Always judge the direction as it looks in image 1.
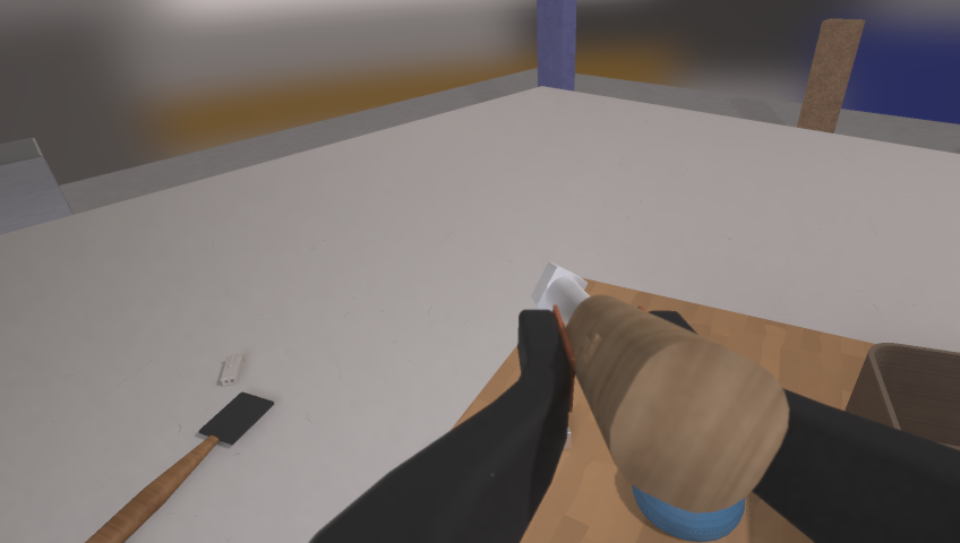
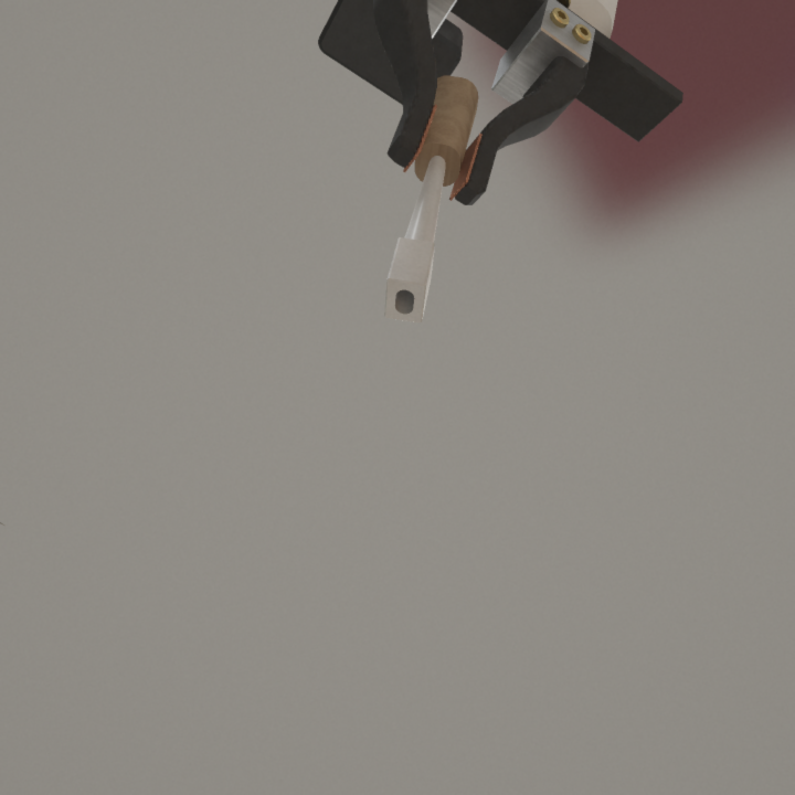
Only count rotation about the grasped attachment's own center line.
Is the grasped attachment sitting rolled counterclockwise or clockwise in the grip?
Clockwise
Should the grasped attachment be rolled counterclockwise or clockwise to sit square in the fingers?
Counterclockwise
